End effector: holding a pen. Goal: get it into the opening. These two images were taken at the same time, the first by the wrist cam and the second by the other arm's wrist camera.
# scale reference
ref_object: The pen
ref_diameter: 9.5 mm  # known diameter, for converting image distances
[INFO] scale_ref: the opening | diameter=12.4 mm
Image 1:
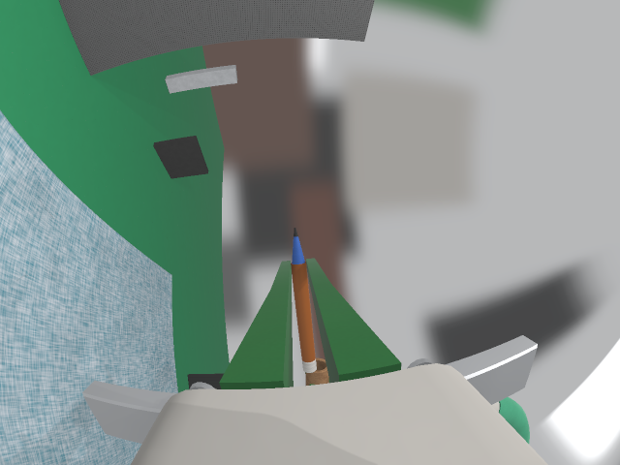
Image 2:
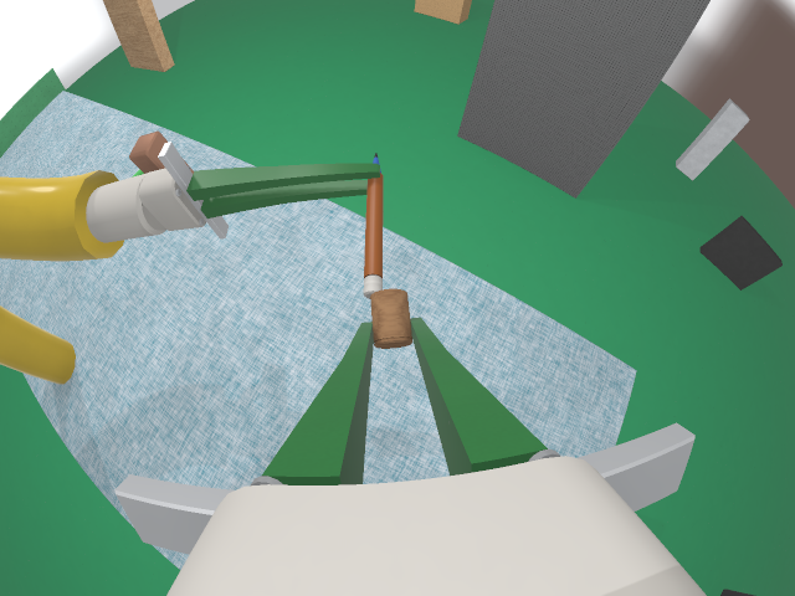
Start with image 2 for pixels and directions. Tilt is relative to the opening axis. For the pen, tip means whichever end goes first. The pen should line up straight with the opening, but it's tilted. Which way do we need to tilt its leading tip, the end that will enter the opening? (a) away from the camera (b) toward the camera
a
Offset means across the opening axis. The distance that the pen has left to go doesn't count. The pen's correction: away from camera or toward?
Toward the camera.
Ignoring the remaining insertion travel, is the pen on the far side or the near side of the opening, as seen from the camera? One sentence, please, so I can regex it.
It is on the far side.
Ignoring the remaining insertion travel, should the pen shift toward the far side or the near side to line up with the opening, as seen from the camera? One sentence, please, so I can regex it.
It should shift toward the near side.
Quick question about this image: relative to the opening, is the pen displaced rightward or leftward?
It's displaced leftward.
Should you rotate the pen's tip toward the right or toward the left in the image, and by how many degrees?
Toward the right, 4.5°
